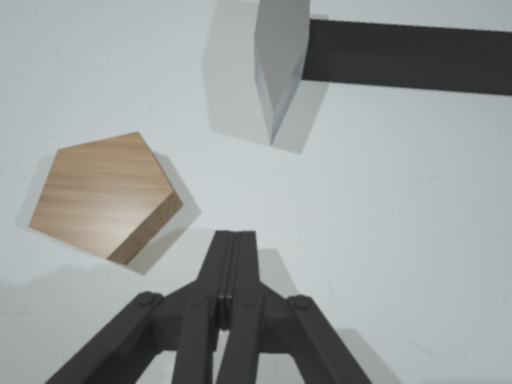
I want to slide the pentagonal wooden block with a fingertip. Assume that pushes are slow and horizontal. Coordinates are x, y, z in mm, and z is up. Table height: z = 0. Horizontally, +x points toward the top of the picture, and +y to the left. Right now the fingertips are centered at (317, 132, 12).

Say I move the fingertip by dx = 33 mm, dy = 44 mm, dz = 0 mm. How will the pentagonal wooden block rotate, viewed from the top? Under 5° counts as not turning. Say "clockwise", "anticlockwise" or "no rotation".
anticlockwise
